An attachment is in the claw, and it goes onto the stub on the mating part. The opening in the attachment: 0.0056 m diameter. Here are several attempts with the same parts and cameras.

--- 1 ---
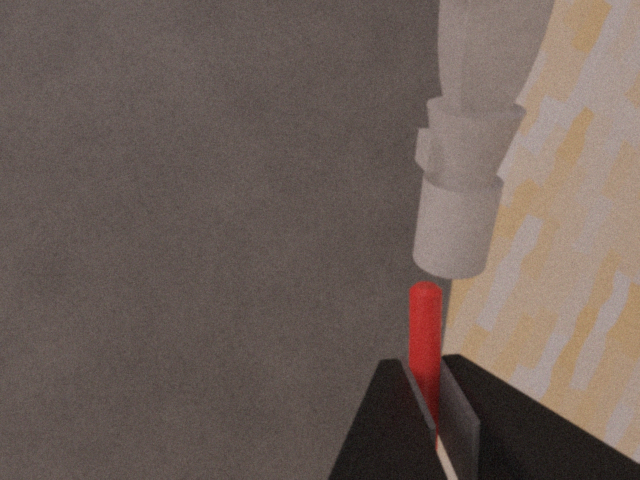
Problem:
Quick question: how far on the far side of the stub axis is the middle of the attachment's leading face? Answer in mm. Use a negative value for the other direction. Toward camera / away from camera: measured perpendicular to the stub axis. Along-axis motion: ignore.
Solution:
3
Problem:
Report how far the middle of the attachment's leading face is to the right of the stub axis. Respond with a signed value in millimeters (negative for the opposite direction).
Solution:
4
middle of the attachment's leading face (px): (448, 260)
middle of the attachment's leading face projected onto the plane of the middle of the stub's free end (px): (448, 278)
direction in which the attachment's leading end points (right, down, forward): [-0.02, 0.87, 0.49]

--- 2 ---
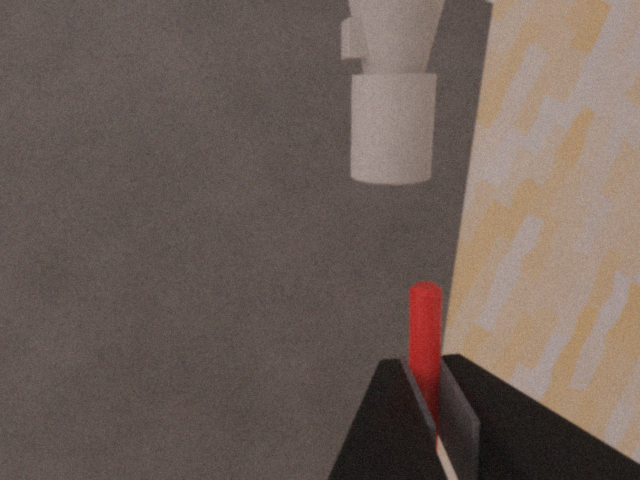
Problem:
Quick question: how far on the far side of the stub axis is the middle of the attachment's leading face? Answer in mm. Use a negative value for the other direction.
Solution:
-2
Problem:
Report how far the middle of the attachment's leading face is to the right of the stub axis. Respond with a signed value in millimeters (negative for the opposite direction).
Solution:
-6
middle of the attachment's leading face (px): (390, 177)
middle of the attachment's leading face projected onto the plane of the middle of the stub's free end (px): (391, 289)
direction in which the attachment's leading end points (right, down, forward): [0.01, 0.95, 0.30]

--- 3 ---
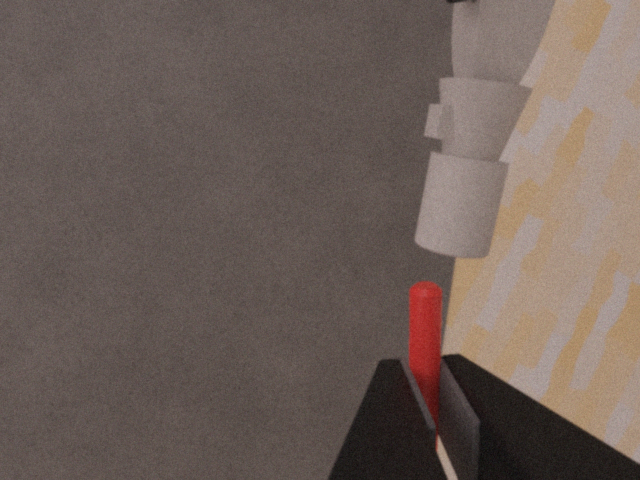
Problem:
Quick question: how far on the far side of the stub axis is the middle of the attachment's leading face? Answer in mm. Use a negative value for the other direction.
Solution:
2
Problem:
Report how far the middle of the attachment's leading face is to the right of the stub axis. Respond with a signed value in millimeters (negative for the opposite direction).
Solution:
4
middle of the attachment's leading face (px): (450, 247)
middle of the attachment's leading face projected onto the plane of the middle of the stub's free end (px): (449, 280)
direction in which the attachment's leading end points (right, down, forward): [-0.13, 0.96, 0.25]

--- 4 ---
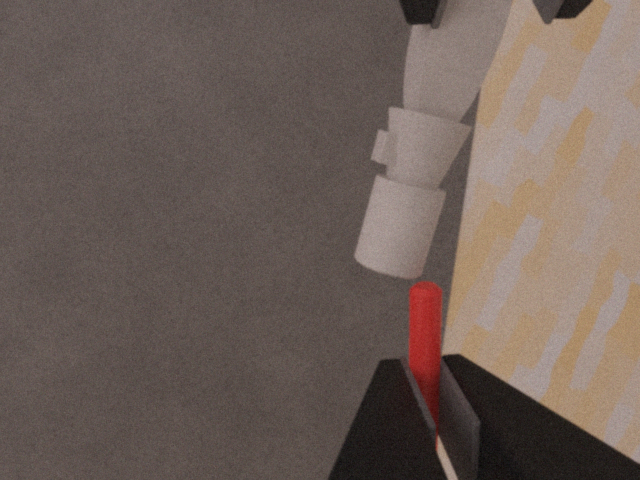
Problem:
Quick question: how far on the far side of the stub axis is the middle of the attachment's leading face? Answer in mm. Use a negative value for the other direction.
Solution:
4
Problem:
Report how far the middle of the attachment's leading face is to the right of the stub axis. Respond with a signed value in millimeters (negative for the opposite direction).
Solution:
-6
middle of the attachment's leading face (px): (387, 265)
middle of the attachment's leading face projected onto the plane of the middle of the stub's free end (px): (387, 275)
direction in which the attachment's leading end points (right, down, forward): [-0.24, 0.94, 0.24]

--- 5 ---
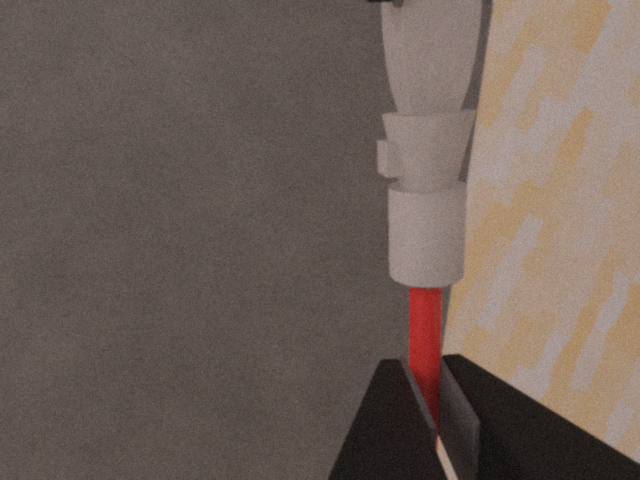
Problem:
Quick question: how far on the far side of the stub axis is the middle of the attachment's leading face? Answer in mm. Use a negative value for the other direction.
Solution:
0
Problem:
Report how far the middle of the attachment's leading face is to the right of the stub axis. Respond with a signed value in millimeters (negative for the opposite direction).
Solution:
0
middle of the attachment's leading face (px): (426, 274)
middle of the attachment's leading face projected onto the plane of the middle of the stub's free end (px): (425, 285)
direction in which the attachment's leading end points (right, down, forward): [0.06, 0.95, 0.30]

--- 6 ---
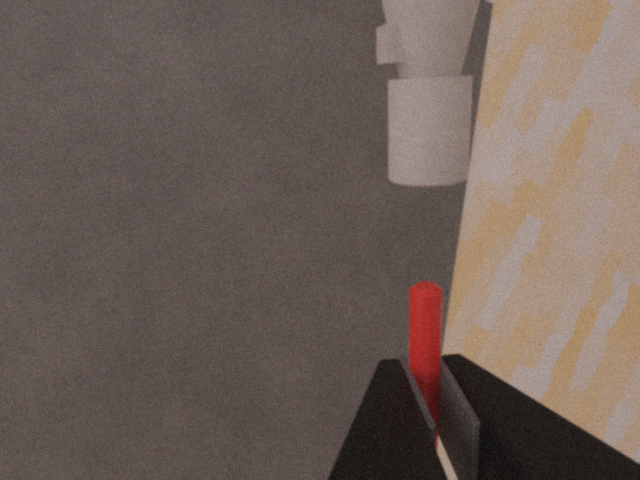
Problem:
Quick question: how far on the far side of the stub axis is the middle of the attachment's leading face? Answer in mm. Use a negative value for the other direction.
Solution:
0
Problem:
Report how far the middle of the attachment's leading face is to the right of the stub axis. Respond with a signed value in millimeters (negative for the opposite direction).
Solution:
0
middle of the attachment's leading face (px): (427, 179)
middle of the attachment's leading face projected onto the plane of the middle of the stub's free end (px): (425, 285)
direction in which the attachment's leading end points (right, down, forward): [0.05, 0.95, 0.31]

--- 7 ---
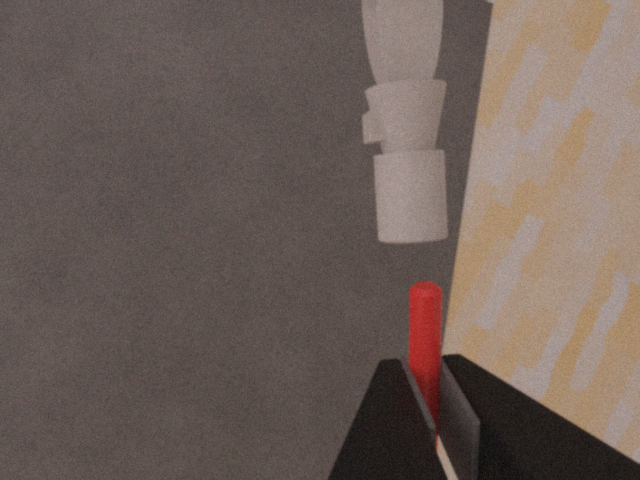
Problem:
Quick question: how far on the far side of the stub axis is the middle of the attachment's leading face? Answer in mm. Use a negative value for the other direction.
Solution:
7
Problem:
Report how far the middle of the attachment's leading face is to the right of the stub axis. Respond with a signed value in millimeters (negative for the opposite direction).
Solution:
-2
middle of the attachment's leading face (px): (412, 239)
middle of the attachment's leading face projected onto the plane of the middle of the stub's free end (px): (412, 270)
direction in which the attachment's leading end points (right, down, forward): [0.07, 0.99, 0.11]

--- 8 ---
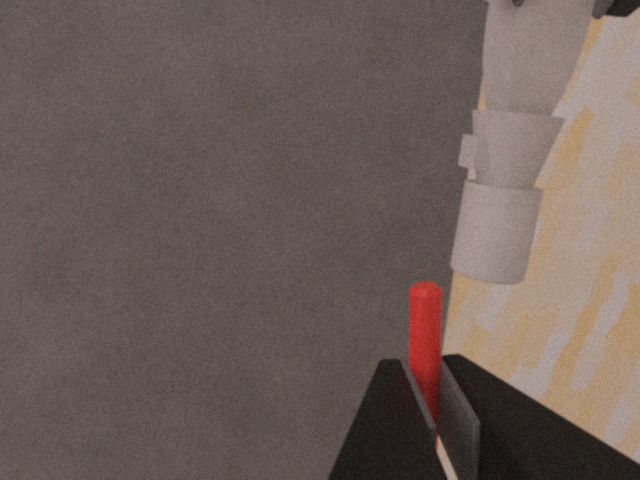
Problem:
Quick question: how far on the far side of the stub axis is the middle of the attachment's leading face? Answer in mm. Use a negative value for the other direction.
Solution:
4
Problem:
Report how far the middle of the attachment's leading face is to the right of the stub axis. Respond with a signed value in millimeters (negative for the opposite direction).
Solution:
9
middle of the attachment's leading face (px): (486, 272)
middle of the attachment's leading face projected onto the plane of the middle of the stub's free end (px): (486, 278)
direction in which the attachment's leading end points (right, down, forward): [-0.10, 0.96, 0.25]
